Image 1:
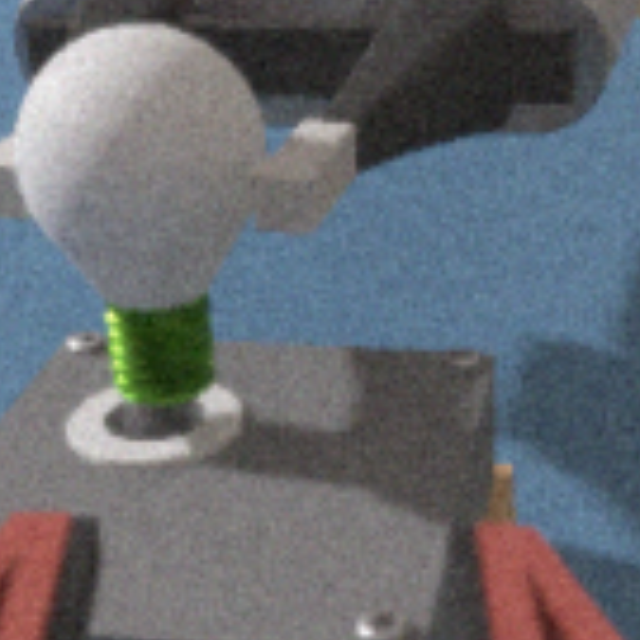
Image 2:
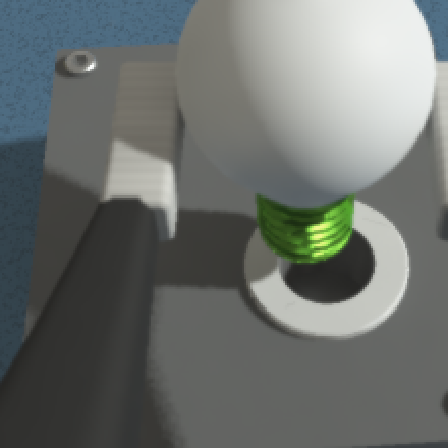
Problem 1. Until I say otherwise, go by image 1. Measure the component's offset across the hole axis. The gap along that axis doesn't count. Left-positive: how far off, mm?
-2.4 mm
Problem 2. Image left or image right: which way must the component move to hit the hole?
Image left
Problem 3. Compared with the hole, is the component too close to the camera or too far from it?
Too close
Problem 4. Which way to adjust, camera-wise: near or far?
Far.
